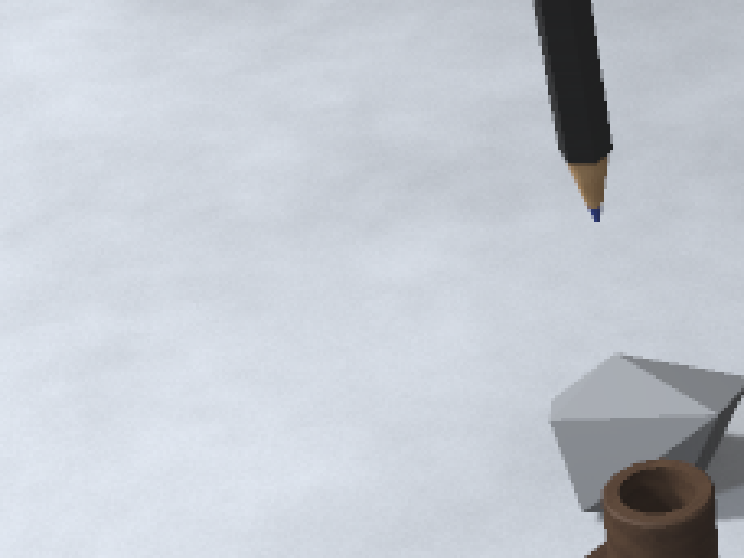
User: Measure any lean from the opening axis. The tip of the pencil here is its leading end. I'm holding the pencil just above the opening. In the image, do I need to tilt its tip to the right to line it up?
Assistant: No

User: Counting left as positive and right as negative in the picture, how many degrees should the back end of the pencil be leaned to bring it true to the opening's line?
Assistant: -3°

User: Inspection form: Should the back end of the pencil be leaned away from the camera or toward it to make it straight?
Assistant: The back end should be leaned 12° away from the camera.

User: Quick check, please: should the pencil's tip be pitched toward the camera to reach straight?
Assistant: Yes

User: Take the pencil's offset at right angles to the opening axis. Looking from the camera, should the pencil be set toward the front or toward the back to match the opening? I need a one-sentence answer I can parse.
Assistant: It should be set toward the front.

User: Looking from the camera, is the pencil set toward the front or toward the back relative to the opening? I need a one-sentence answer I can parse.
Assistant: It is set toward the back.

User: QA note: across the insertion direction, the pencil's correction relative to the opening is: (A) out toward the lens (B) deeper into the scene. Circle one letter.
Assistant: A

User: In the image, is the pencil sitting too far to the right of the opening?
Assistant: No
